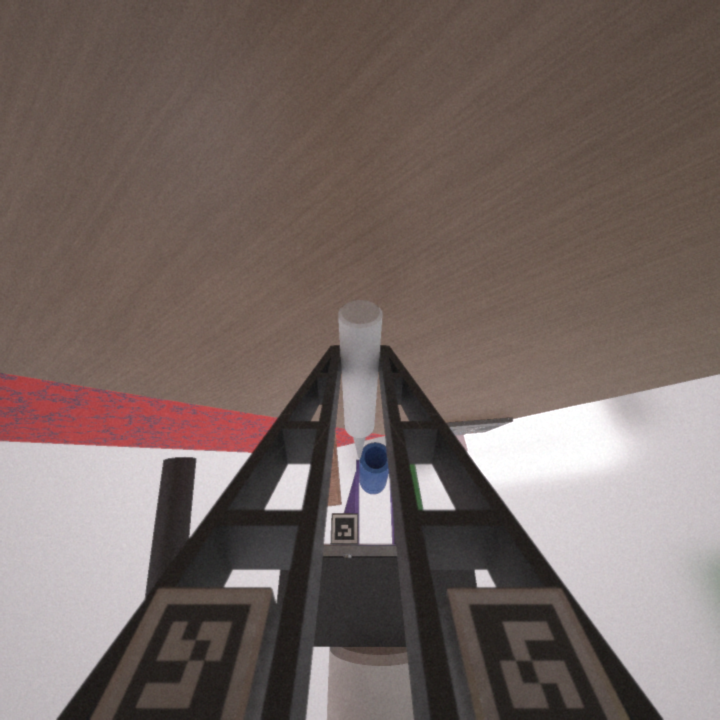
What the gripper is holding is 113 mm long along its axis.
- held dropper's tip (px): [359, 456]
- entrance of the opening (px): [375, 457]
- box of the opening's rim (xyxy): [364, 446, 387, 469]
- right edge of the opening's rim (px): [387, 458]
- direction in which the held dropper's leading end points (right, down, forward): [-0.01, 0.69, 0.73]
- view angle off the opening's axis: 20°
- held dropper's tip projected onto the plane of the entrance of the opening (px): [359, 458]
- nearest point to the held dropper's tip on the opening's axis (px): [375, 456]
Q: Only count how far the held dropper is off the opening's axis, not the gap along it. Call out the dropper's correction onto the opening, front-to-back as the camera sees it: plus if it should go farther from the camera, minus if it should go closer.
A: +1.1 mm
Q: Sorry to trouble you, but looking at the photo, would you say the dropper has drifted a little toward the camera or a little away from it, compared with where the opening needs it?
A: toward
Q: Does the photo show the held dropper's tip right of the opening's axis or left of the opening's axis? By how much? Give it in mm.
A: left, 10.3 mm
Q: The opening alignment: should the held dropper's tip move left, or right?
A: right
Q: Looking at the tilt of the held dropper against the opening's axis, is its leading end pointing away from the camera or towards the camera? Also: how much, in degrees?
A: towards, 6°
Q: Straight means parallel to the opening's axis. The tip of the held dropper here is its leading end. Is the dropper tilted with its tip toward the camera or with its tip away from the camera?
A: It's tilted 6° with its tip toward the camera.
